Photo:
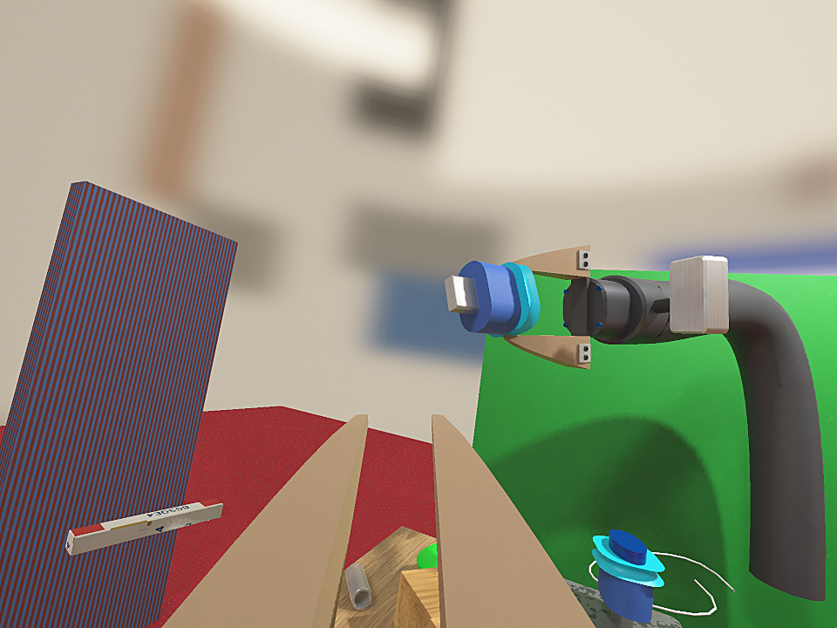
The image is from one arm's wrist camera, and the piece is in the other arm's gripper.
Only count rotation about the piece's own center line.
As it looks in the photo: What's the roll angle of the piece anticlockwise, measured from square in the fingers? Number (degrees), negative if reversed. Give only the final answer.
18
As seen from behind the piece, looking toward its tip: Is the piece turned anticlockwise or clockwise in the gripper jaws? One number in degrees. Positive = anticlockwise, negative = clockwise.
-18
